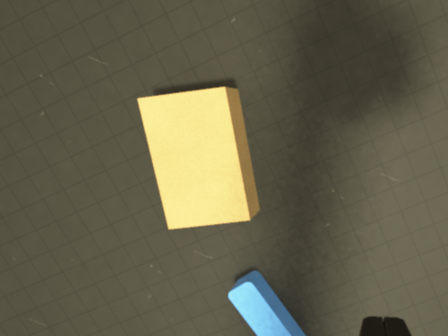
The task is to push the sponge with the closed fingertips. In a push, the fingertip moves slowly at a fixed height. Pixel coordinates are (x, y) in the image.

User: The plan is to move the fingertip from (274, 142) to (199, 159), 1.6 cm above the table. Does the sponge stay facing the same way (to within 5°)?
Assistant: Yes.
